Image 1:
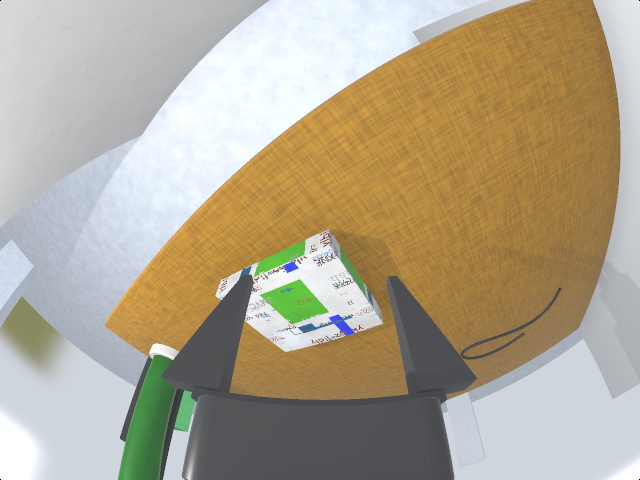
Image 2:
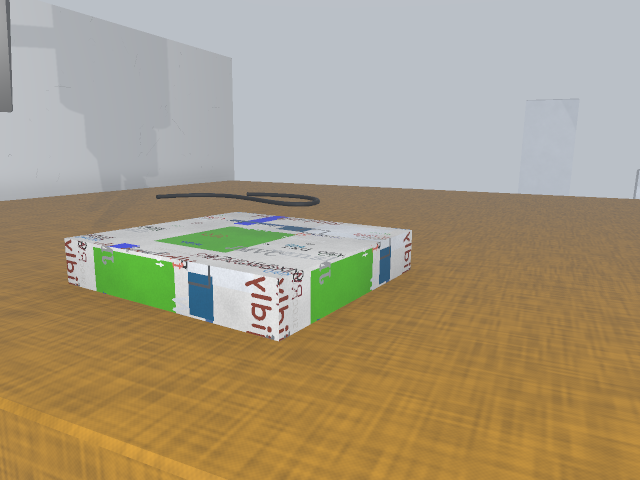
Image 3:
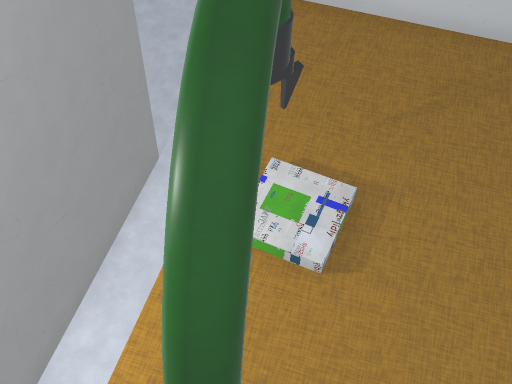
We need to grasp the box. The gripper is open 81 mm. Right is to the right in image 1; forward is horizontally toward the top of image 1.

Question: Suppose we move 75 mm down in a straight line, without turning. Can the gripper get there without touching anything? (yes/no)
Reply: yes
